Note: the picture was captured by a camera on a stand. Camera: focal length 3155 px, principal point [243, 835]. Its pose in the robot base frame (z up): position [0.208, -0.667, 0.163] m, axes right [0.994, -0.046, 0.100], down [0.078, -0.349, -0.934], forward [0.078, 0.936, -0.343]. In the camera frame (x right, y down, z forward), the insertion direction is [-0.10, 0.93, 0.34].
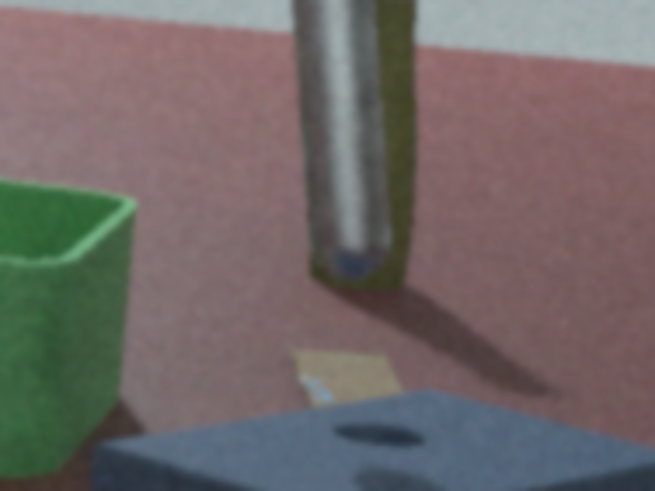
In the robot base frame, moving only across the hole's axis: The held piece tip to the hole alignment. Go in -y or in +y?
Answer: -y
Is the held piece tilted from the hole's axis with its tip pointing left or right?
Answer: right
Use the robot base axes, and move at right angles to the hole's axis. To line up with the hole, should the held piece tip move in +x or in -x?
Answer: +x
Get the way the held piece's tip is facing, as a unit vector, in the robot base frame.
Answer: [0.18, -0.09, -0.98]
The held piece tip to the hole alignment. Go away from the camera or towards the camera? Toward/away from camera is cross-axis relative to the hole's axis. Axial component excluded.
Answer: towards
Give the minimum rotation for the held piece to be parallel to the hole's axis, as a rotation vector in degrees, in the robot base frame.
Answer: [5, 10, 0]
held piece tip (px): [352, 278]
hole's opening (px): [380, 434]
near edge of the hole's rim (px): [379, 444]
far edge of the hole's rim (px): [380, 424]
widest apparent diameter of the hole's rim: 92 px
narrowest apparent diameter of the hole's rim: 20 px
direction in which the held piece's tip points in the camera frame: [0.08, 0.96, 0.26]
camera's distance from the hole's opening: 56.2 cm
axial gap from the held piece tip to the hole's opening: 25.0 mm
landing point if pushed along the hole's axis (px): [336, 417]
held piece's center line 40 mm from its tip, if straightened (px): [378, 48]
